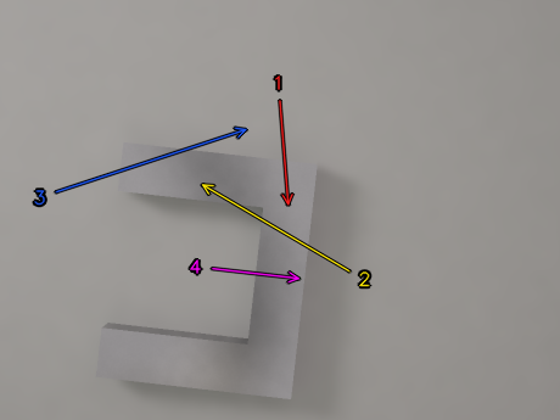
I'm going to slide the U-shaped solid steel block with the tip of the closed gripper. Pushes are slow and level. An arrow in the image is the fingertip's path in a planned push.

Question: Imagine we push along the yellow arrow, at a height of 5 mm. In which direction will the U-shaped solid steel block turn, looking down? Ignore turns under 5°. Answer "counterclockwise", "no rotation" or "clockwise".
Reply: counterclockwise
